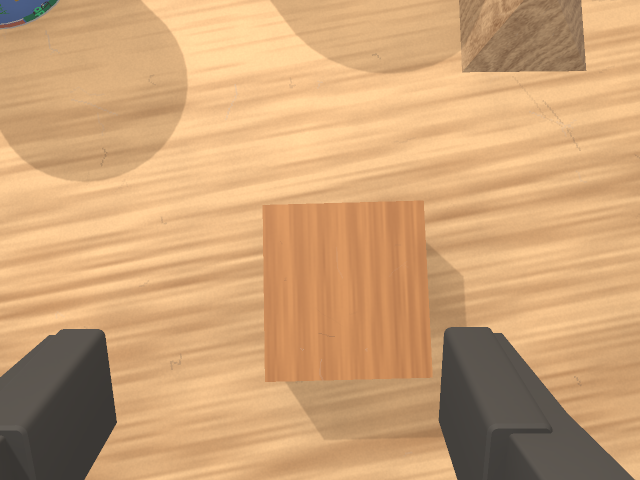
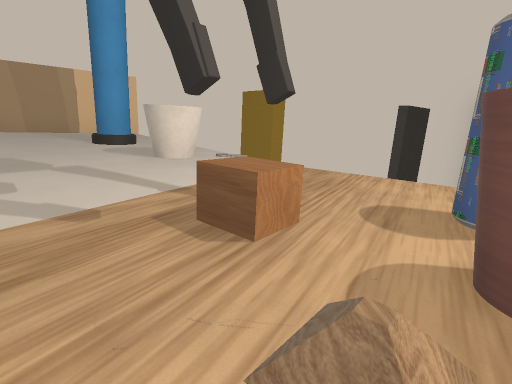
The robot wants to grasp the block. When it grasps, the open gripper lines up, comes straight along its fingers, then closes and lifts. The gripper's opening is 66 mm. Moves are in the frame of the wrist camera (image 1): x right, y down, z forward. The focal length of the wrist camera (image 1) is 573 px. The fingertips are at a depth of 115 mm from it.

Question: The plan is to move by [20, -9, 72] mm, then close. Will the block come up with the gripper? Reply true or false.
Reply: true

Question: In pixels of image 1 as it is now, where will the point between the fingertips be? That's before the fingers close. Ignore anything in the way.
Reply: [353, 298]
